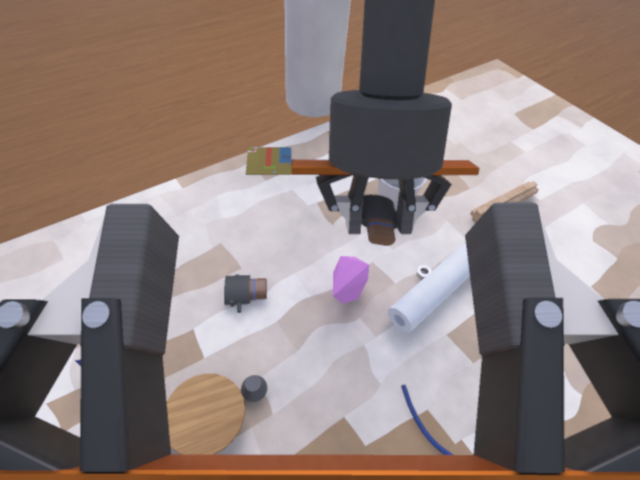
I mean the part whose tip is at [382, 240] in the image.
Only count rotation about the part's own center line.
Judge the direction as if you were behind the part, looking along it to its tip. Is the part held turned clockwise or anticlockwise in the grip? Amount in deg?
anticlockwise, 16°

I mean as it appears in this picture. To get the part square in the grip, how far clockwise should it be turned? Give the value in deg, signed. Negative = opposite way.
-16

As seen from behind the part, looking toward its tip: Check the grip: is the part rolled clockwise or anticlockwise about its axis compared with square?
anticlockwise
